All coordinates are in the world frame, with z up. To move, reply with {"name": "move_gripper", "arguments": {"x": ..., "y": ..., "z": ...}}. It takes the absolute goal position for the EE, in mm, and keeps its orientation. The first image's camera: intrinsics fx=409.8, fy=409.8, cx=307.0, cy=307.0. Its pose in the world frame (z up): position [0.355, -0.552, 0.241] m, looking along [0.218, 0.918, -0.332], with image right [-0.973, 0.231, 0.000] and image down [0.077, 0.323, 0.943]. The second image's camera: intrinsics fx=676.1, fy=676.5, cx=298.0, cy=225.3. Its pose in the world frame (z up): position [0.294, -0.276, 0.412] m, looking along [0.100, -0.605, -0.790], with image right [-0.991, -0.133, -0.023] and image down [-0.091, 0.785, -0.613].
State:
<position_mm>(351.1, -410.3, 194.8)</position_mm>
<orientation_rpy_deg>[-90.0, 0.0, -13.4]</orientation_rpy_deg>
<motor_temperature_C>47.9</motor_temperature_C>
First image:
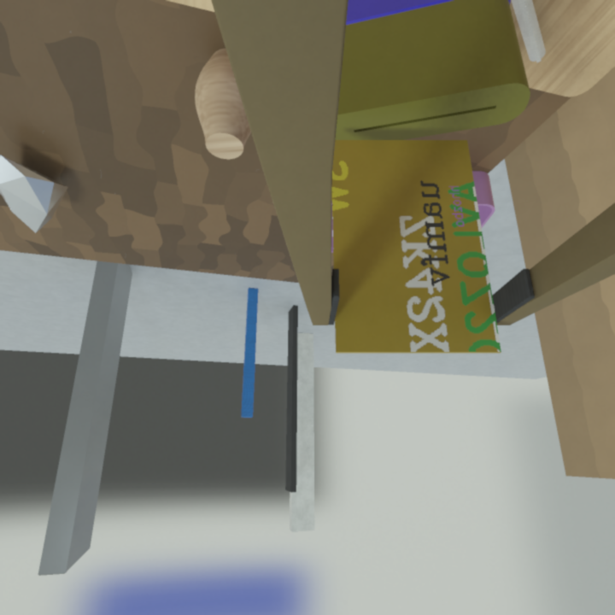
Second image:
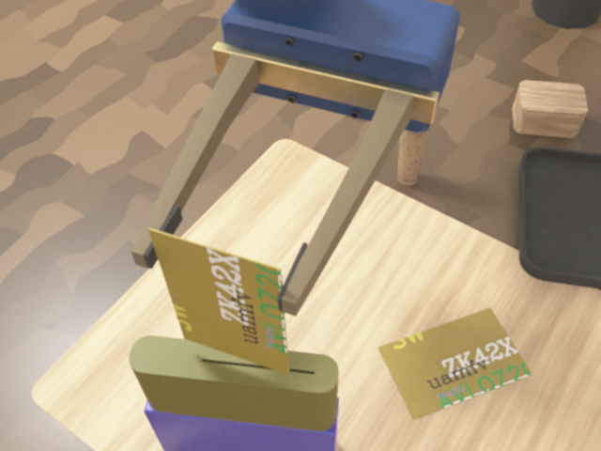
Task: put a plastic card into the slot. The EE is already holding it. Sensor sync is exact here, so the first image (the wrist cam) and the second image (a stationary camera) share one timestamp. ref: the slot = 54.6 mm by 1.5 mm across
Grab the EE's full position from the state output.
(351.1, -410.3, 194.8)
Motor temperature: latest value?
47.9 C
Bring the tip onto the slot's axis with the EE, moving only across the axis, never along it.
{"name": "move_gripper", "arguments": {"x": 341.2, "y": -410.1, "z": 194.8}}
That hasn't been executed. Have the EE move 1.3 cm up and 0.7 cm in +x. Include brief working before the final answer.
Now at (351.1, -410.3, 194.8)
Move by (7.0, 0.0, 13.0)
x: 351.1 + 7.0 = 358.1
y: -410.3 + 0.0 = -410.3
z: 194.8 + 13.0 = 207.8
Answer: {"name": "move_gripper", "arguments": {"x": 358.1, "y": -410.3, "z": 207.8}}
